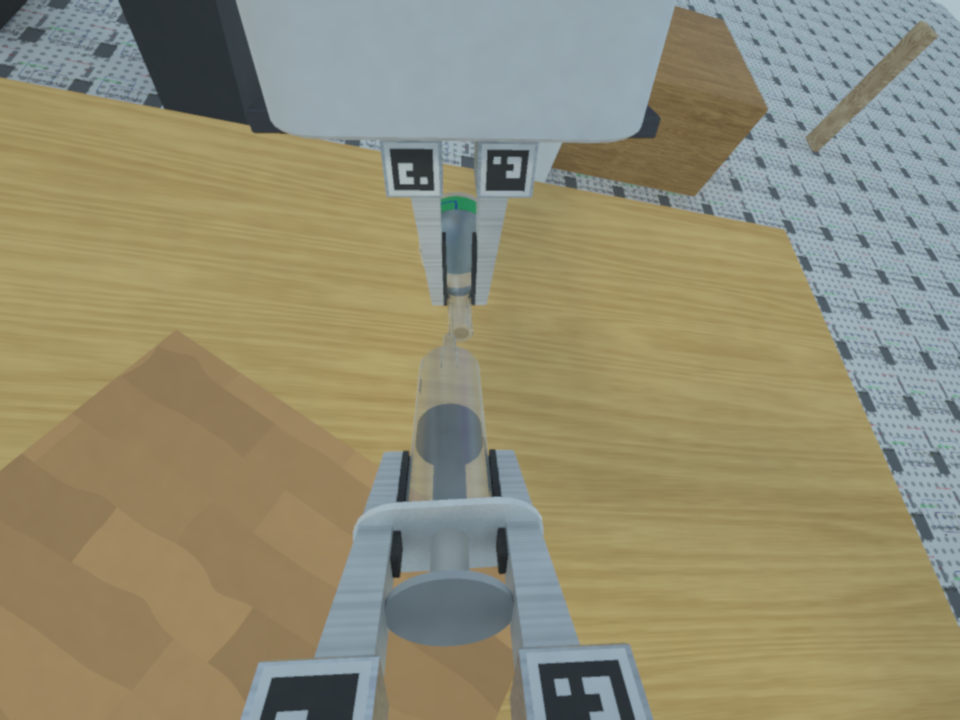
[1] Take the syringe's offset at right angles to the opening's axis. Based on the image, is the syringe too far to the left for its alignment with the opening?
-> Yes

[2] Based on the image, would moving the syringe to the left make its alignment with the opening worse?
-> Yes

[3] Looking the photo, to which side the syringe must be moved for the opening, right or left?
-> Right

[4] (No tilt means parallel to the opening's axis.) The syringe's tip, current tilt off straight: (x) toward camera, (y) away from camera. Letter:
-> y
